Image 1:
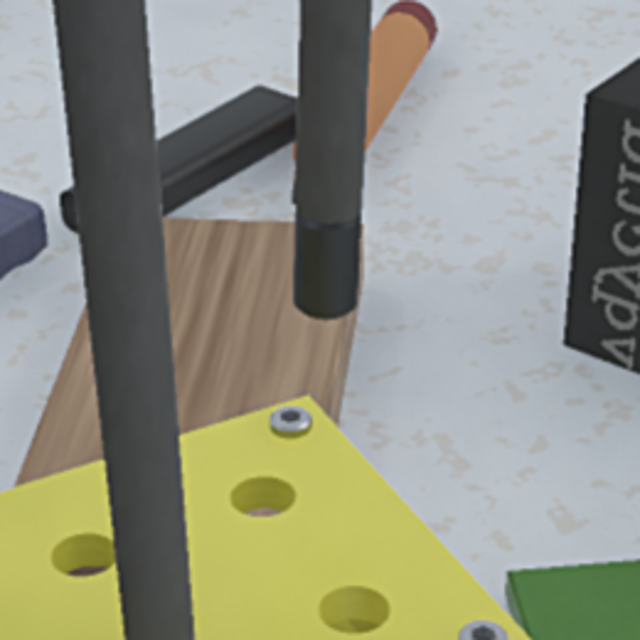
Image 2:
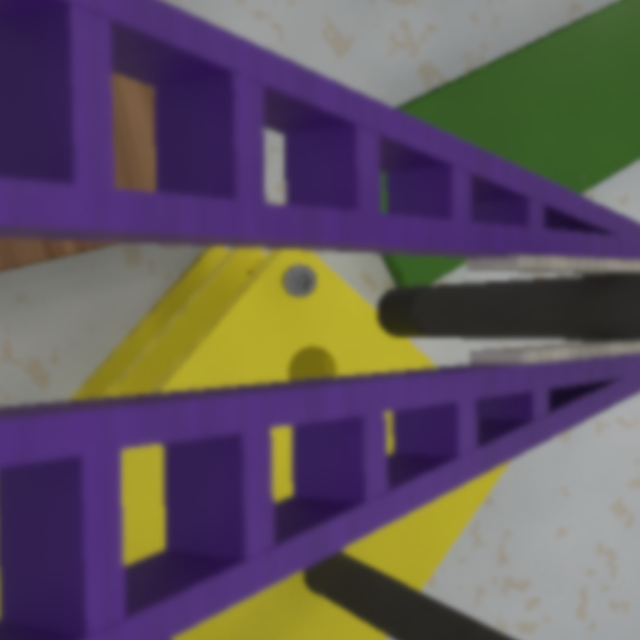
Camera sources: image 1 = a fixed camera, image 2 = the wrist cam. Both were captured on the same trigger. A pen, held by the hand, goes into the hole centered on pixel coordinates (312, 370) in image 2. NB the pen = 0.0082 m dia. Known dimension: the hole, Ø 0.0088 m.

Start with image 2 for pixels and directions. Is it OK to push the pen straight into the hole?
Not yet. Tilt the pen's rear end 2° down in the image, pivoting on its leading end. Move the pen 11.4 mm down in the image and 3.1 mm towards the camera. Then push it straight in.
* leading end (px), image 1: (325, 307)
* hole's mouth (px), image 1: (262, 496)
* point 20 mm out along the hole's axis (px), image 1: (257, 369)
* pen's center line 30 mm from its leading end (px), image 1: (333, 81)
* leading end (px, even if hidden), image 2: (396, 312)
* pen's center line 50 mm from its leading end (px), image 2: (582, 307)
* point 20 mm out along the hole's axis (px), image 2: (359, 379)
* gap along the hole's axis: 23.5 mm
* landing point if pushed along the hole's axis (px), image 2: (338, 308)
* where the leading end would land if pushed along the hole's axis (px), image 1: (326, 457)
